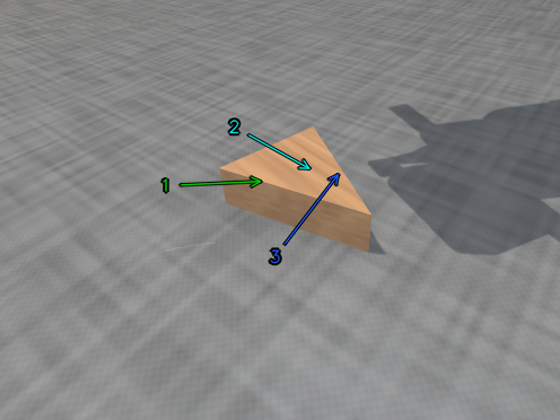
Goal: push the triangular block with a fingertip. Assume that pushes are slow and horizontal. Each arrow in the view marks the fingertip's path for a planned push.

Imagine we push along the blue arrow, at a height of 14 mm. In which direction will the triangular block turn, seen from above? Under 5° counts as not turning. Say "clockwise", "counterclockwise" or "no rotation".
counterclockwise
